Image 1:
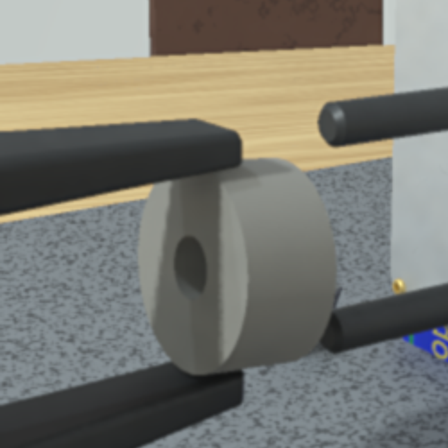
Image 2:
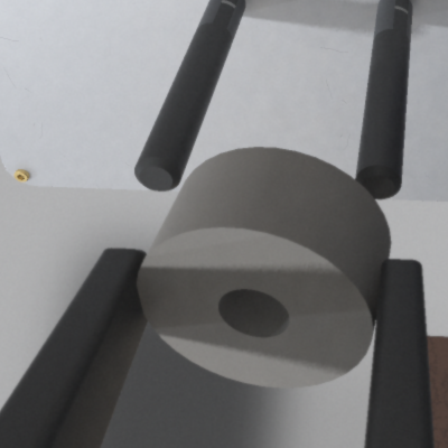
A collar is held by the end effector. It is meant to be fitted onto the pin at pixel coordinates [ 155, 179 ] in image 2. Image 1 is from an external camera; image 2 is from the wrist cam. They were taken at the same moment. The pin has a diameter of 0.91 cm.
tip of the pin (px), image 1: [326, 125]
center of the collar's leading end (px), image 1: [278, 260]
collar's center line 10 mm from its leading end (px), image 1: [233, 264]
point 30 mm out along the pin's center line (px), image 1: [188, 144]
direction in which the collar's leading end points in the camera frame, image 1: [0.73, -0.05, 0.68]
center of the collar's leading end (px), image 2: [284, 228]
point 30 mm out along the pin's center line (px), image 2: [104, 304]
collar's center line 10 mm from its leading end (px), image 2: [269, 270]
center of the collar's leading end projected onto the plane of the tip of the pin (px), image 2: [292, 192]
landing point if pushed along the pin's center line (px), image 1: [319, 252]
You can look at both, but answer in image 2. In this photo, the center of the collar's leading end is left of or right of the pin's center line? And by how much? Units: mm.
25.7 mm right
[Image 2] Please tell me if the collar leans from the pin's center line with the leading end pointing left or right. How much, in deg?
5.6 deg right
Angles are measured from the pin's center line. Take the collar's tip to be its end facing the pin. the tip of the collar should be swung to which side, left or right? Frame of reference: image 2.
left
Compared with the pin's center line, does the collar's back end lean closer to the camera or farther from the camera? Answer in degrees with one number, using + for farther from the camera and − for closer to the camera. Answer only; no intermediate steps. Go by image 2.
2.1
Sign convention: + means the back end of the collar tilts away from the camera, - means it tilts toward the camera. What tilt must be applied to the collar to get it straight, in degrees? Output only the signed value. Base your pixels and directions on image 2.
-2.1
